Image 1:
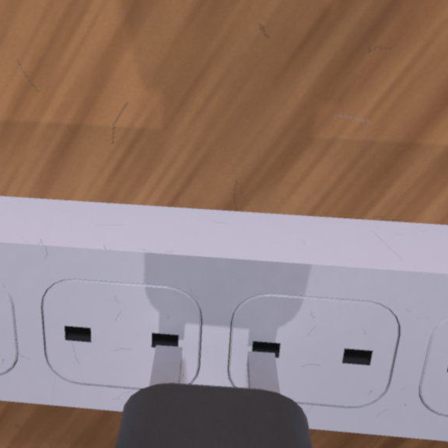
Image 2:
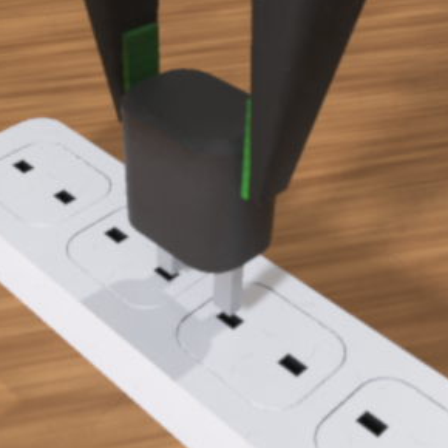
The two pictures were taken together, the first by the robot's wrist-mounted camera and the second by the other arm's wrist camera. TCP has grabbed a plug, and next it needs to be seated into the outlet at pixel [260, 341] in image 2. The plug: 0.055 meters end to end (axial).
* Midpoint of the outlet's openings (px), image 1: (121,337)
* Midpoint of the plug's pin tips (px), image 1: (214,353)
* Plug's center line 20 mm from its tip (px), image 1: (213,431)
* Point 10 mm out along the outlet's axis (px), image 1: (111,367)
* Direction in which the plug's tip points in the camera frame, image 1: [0.05, -0.37, 0.93]
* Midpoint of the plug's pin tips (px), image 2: (197,287)
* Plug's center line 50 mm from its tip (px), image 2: (201,121)
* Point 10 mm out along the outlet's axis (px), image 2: (262,315)
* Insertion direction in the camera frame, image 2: [0.00, 0.68, 0.73]
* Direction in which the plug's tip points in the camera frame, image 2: [-0.03, 0.73, 0.68]
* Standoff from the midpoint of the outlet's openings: 2.8 mm
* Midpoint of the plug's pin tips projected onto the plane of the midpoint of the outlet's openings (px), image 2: (197,294)
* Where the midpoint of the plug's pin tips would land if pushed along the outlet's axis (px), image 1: (215,345)
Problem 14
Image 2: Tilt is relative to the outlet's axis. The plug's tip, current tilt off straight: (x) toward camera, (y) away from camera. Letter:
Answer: x
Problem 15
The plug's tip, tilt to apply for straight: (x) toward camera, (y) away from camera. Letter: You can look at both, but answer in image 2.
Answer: y
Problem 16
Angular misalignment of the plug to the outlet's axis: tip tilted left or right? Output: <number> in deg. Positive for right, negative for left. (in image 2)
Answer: -2
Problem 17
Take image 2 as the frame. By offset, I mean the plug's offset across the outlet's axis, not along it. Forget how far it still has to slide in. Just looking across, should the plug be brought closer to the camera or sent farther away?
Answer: closer
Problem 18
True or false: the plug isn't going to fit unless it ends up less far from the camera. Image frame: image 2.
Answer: True
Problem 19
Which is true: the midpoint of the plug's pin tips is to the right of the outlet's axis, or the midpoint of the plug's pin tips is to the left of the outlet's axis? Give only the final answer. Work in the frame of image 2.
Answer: Left
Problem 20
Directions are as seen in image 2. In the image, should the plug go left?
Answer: No
